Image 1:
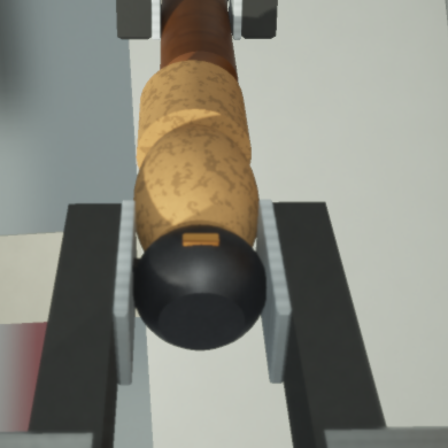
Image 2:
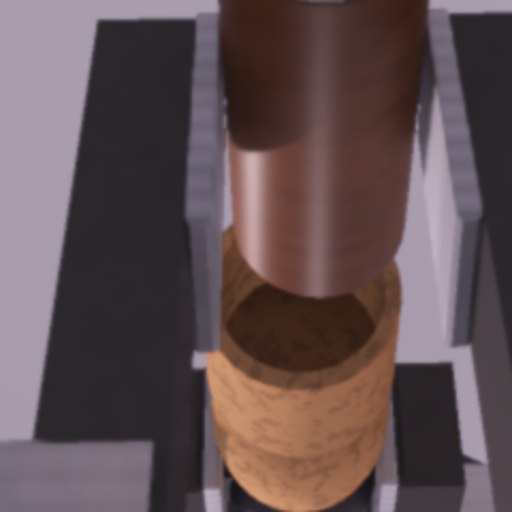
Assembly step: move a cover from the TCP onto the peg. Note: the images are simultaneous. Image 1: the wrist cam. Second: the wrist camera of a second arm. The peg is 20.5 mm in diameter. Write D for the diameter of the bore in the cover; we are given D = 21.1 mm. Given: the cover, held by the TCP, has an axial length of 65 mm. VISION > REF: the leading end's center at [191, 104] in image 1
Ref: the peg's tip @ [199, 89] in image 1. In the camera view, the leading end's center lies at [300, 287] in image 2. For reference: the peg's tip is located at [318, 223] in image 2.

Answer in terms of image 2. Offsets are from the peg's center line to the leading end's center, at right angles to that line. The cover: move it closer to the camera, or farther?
Farther
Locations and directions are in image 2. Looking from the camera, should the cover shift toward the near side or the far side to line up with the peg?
Far side
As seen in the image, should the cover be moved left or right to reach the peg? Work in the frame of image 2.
Right
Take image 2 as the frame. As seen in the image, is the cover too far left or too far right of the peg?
Too far left
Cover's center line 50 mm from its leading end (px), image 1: [198, 257]
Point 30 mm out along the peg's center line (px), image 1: [203, 163]
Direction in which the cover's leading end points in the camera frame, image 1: [-0.02, -0.53, 0.85]
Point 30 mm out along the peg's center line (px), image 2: [316, 335]
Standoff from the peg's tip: 11 mm
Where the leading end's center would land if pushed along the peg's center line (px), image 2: [300, 244]
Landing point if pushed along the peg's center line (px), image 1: [190, 80]
